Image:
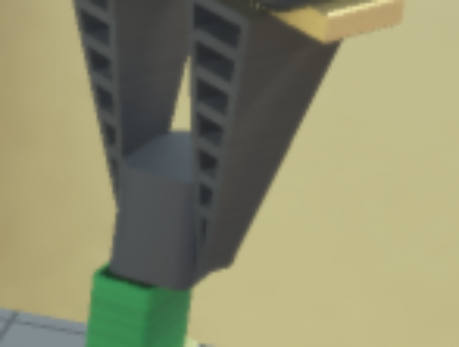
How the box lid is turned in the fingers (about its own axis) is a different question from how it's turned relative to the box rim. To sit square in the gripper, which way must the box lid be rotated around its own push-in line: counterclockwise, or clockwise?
It must be rotated clockwise, by 29 degrees.
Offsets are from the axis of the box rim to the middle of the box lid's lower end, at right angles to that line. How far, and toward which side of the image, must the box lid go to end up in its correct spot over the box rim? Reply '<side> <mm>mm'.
left 5.3mm
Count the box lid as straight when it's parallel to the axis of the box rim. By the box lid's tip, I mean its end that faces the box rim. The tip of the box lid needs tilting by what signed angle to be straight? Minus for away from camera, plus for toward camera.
-2°
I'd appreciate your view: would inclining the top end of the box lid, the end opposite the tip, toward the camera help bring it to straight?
Yes
